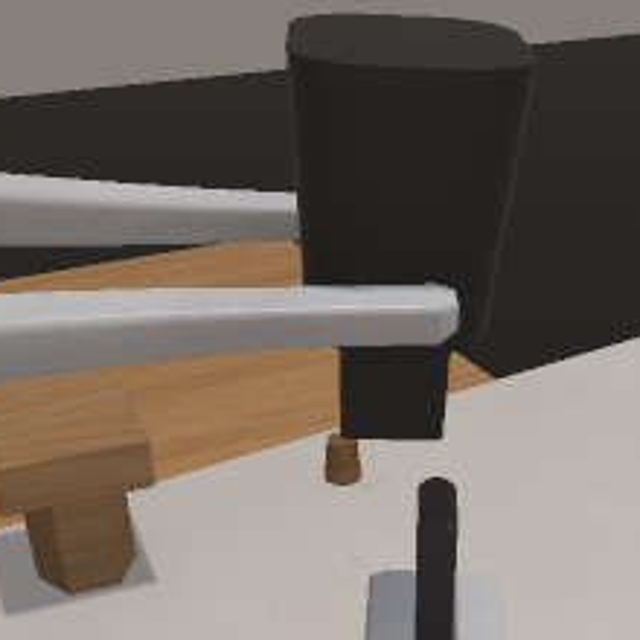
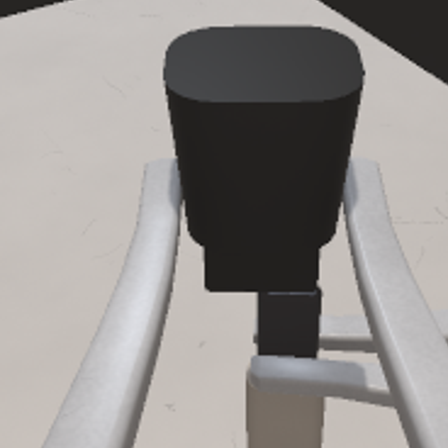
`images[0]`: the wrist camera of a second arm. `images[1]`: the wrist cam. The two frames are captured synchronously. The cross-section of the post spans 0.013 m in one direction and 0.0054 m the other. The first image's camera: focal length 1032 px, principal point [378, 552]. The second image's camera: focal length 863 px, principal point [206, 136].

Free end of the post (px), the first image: [437, 498]
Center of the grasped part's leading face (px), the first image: [387, 403]
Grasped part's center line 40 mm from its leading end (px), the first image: [406, 74]
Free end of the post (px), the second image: [289, 288]
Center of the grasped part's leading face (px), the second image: [260, 269]
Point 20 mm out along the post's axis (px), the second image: [292, 211]
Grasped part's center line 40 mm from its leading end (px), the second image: [262, 80]
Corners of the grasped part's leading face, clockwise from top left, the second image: [206, 246], [312, 246], [318, 292], [204, 292]
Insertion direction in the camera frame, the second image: [0.03, 0.81, 0.58]
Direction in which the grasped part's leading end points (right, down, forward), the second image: [0.03, 0.84, 0.54]
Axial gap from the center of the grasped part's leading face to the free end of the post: 11.4 mm
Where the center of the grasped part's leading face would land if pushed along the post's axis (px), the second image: [260, 311]
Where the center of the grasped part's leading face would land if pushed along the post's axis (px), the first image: [387, 476]
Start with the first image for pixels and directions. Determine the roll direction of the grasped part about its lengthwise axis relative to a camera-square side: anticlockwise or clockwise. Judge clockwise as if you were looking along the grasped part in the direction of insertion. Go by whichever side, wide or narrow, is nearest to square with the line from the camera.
Anticlockwise
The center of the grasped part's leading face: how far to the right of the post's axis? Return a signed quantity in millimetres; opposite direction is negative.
-6.8
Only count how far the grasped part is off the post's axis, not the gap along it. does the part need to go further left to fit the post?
no
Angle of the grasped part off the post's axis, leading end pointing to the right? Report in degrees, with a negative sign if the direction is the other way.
-3
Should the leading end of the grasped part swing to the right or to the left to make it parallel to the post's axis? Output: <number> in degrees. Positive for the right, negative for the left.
3
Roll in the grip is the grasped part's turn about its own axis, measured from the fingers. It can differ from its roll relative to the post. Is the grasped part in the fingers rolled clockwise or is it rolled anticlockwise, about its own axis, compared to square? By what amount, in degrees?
0°
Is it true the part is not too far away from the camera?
No
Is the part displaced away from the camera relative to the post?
Yes
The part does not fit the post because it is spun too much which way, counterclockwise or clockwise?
counterclockwise
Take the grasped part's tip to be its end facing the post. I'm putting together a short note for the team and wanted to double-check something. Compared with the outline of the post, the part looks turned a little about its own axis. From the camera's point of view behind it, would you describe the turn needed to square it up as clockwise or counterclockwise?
Clockwise
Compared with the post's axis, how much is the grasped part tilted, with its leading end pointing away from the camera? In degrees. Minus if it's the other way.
0
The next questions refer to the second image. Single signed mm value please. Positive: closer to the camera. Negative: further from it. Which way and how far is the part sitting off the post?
6.6
